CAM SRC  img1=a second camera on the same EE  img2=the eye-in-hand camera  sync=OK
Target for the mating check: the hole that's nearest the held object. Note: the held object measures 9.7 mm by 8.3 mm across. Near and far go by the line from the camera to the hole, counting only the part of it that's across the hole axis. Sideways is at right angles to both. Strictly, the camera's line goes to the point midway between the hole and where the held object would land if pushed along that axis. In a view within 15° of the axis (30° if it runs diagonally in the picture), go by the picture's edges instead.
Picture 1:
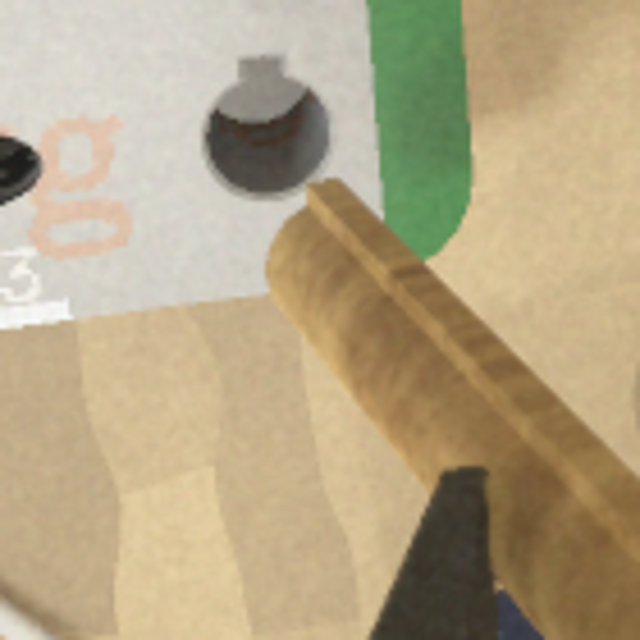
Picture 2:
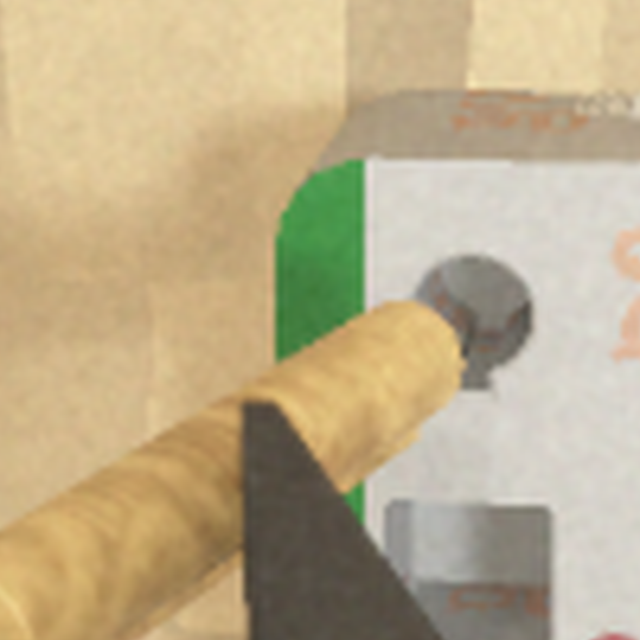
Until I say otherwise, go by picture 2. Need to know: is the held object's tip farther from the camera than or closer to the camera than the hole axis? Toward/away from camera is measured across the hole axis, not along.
Closer
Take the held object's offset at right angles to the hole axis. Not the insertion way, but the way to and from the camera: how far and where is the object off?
1.2 mm too close to the camera
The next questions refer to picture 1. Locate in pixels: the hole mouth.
[269, 137]
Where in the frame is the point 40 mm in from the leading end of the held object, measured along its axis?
[592, 556]
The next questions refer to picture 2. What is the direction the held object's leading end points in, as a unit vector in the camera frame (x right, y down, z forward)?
[0.44, -0.24, 0.87]
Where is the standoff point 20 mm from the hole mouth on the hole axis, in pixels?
[438, 396]
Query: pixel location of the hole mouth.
[470, 316]
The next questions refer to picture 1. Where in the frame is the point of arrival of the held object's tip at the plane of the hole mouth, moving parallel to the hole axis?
[303, 162]
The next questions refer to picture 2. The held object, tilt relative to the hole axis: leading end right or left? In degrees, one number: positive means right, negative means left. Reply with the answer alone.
13
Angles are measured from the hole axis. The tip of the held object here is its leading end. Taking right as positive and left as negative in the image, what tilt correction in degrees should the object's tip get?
-13°
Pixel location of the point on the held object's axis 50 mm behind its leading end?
[75, 573]
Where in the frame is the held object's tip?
[406, 359]
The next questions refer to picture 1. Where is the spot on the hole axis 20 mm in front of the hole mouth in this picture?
[288, 237]
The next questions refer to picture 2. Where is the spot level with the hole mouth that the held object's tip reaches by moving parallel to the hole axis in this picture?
[439, 286]
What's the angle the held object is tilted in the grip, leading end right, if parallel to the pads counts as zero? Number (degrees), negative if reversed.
25
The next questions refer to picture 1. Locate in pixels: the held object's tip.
[326, 259]
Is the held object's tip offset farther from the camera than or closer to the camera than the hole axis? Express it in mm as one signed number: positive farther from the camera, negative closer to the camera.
2.5
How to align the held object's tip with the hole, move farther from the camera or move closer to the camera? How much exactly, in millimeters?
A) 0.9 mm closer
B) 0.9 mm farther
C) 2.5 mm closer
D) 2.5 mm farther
C
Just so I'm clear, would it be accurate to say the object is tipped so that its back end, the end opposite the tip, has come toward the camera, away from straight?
No
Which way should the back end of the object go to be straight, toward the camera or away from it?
Toward the camera, by 4°.
